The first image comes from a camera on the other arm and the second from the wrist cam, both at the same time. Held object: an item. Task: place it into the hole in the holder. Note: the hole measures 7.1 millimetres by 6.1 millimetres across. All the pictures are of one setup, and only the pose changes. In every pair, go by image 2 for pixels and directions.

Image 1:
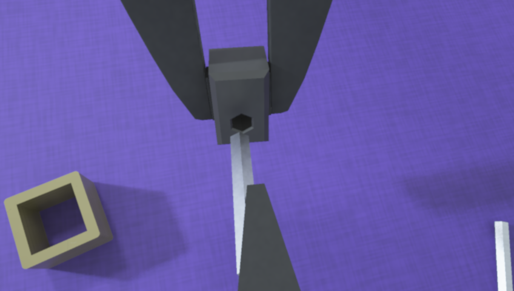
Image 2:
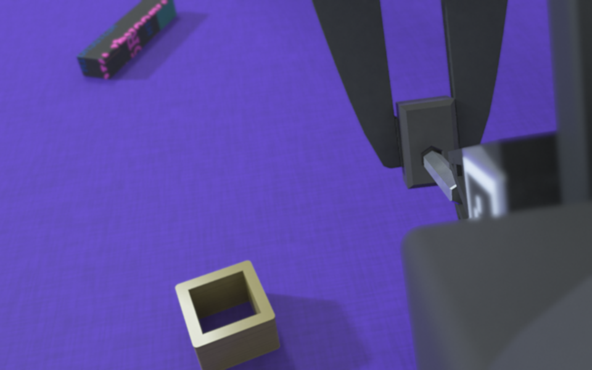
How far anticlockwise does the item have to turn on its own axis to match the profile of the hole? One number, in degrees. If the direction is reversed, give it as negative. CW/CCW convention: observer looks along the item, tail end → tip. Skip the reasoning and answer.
2

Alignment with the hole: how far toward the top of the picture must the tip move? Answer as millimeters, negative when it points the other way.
-1
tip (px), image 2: (432, 160)
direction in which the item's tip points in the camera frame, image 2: [0.06, -0.22, 0.97]

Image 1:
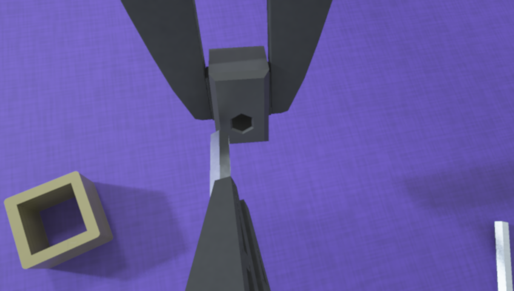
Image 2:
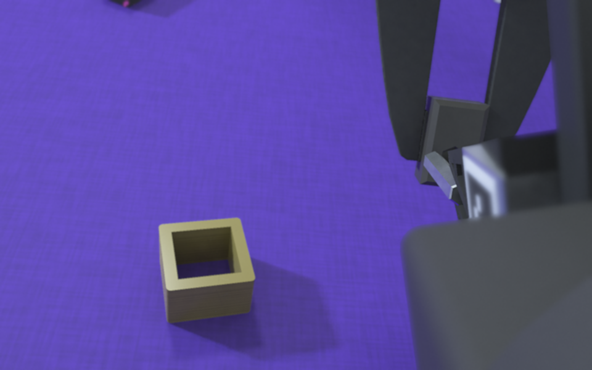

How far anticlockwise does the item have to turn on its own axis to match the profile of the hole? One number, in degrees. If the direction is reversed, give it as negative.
0

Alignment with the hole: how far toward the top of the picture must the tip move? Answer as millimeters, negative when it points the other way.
0
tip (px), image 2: (432, 160)
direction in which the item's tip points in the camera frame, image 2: [0.07, -0.22, 0.97]

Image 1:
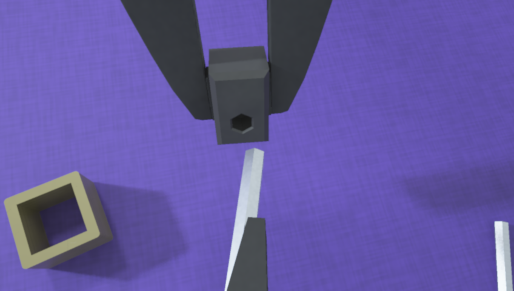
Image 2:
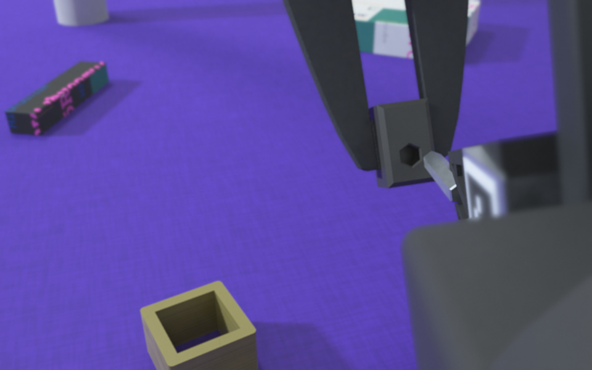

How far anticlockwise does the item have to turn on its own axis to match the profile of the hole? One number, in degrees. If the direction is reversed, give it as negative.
-2

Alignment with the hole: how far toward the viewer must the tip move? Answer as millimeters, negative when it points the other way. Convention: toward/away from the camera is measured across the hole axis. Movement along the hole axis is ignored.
3
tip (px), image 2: (432, 160)
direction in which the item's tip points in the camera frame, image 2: [0.06, -0.22, 0.97]

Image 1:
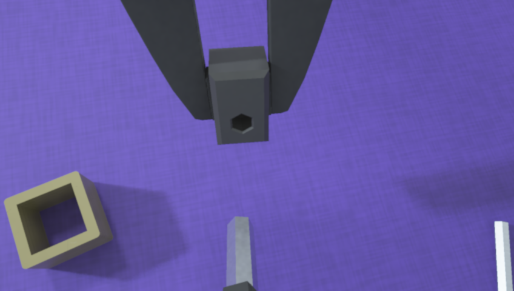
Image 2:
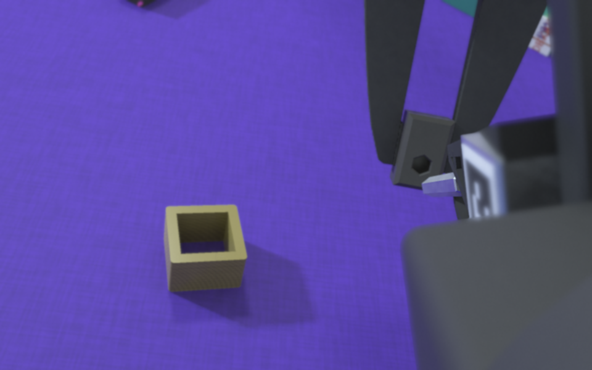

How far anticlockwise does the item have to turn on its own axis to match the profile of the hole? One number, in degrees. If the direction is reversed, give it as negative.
-20

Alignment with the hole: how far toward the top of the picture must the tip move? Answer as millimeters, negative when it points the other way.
0
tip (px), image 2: (430, 187)
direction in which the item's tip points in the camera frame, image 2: [0.03, 0.03, 1.00]

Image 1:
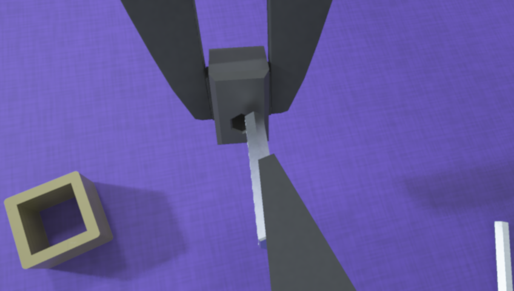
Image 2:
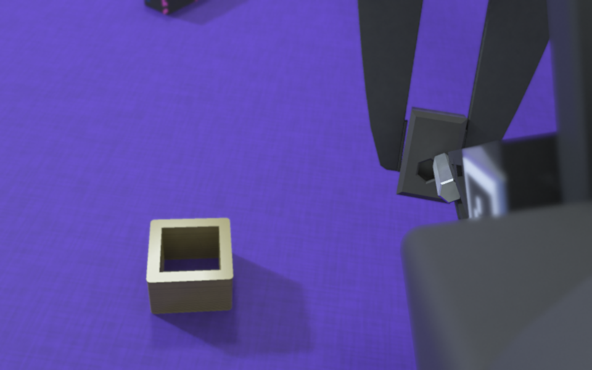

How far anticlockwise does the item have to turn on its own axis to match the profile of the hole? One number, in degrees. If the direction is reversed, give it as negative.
-1

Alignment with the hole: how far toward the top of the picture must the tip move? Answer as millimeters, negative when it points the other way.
-3
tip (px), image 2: (442, 162)
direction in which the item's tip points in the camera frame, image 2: [0.19, -0.19, 0.96]
